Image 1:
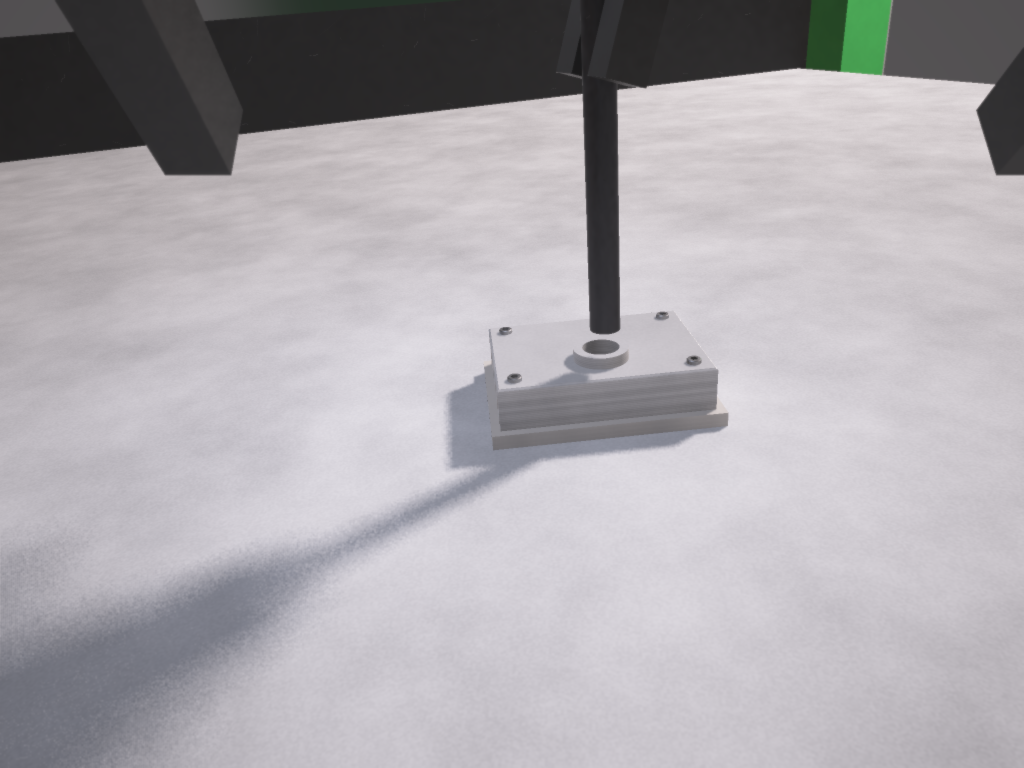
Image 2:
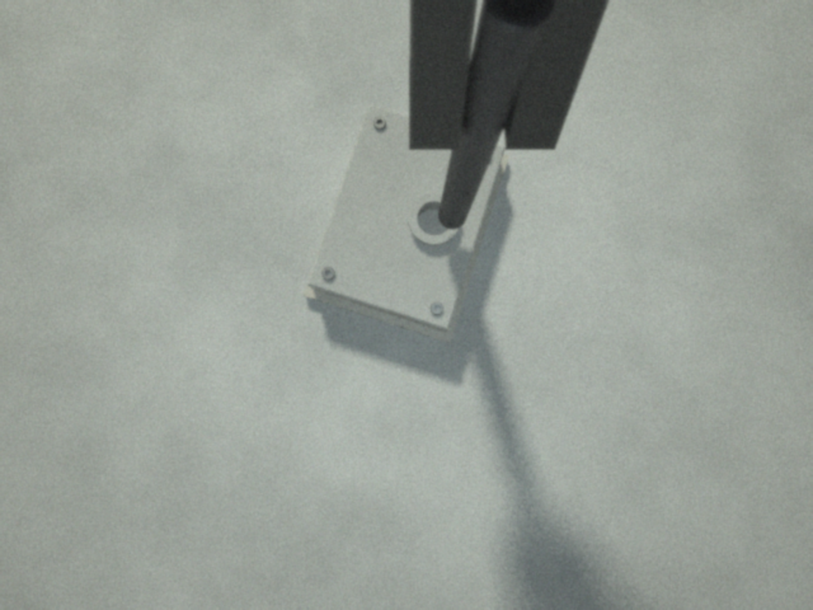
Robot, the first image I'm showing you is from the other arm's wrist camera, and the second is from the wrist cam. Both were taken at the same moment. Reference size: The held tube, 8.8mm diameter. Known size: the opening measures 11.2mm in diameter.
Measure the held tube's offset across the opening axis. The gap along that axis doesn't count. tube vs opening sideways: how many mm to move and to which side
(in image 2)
5.1 mm, left
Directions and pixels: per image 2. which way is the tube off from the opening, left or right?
right
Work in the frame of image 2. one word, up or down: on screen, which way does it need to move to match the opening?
up
